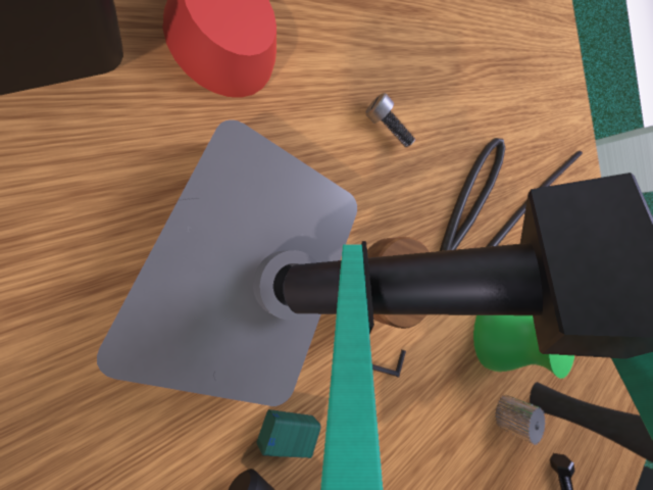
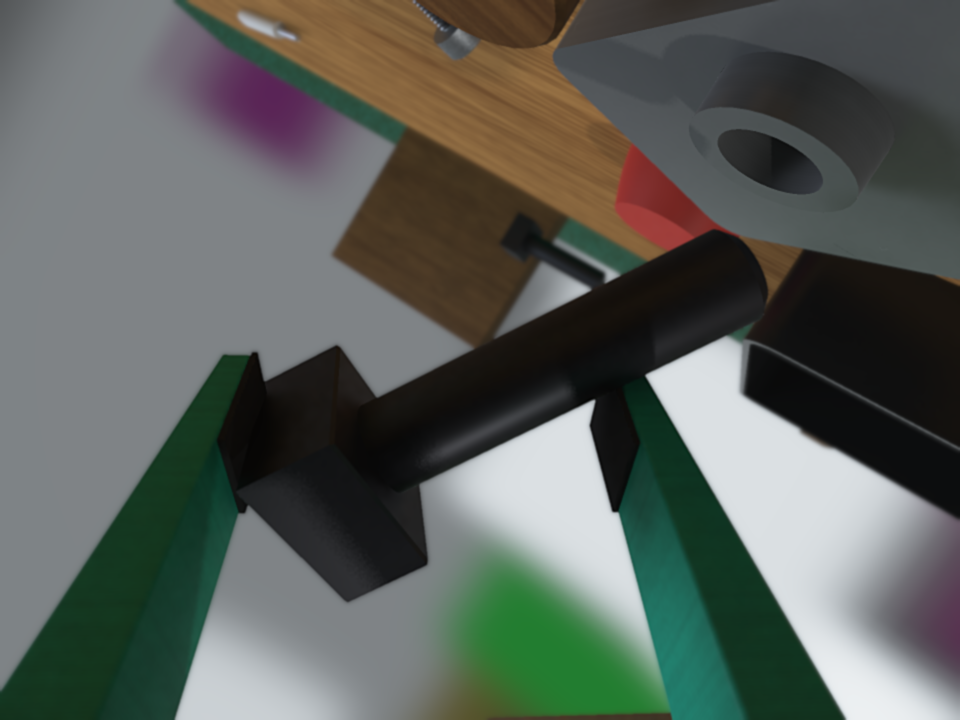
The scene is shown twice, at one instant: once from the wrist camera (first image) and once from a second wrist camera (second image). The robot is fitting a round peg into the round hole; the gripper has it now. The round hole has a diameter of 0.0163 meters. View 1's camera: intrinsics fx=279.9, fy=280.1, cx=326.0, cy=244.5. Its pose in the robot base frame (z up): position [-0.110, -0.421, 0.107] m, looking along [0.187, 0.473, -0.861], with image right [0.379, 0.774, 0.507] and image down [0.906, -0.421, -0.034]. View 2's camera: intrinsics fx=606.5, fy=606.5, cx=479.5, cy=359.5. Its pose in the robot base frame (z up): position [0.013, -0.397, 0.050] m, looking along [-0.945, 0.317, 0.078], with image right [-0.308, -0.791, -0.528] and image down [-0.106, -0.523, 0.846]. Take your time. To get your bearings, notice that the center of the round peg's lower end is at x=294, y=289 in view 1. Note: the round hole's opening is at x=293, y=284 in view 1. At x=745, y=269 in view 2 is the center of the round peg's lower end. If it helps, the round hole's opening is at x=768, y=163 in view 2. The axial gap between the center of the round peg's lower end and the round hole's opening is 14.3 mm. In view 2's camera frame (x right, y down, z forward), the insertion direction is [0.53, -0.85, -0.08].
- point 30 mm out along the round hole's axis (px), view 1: x=337, y=294
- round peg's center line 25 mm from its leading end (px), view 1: x=368, y=285
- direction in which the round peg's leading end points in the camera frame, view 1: [-0.87, 0.11, 0.47]
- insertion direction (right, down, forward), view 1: [-0.51, 0.03, 0.86]
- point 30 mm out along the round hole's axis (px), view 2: x=655, y=336
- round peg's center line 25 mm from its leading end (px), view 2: x=595, y=343
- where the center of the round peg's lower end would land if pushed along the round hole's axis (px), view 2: x=800, y=187
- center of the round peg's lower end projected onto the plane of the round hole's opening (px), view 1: x=277, y=285
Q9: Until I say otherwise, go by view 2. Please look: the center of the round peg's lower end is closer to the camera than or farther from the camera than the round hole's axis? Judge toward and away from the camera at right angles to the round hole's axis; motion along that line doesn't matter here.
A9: farther
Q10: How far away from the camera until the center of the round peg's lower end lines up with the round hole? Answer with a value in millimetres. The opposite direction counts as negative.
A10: -3
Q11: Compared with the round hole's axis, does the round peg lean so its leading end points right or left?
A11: right
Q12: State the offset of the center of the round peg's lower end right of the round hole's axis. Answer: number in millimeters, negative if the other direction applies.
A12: +6
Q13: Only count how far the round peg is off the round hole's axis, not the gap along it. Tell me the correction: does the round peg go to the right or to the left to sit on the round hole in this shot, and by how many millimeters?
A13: To the left, 6 millimeters
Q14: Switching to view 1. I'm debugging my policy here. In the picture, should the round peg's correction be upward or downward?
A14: Upward
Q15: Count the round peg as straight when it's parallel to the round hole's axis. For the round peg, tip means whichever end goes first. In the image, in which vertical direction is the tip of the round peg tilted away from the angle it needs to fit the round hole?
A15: Down
